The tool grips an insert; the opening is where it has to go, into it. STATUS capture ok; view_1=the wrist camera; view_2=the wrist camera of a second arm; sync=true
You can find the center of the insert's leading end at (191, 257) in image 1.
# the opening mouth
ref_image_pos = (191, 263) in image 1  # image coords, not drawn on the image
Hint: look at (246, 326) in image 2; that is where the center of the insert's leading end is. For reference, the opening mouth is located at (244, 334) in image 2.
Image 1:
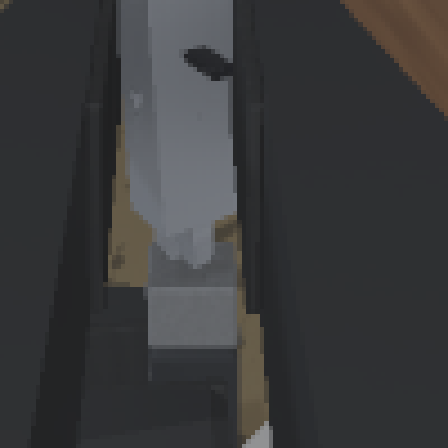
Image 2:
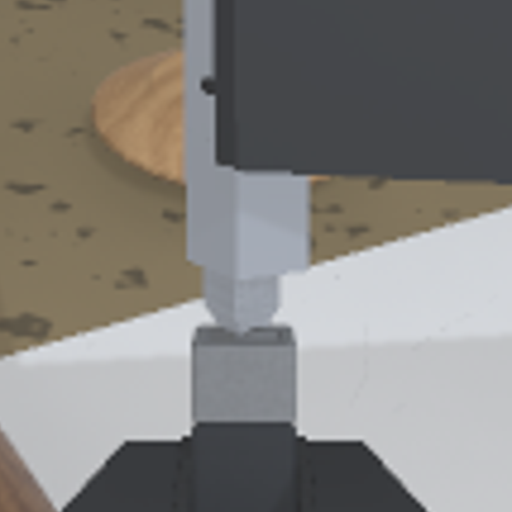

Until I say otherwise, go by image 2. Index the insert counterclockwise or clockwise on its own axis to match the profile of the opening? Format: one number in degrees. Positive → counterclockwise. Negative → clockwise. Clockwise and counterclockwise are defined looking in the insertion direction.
-30.0
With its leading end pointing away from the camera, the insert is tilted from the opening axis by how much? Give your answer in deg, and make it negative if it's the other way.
+2.8
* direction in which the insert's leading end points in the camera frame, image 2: [0.00, 0.97, 0.25]
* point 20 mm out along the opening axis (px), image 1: (187, 61)
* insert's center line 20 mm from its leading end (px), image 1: (176, 56)
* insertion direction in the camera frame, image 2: [0.00, 0.98, 0.21]
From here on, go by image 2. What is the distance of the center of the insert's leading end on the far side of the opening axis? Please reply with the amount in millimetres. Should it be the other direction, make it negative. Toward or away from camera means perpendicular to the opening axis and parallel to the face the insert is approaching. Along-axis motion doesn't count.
0.0
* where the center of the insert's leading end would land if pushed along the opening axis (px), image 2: (246, 334)
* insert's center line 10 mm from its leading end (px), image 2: (246, 203)
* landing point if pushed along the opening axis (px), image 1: (191, 264)
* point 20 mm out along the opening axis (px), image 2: (244, 82)
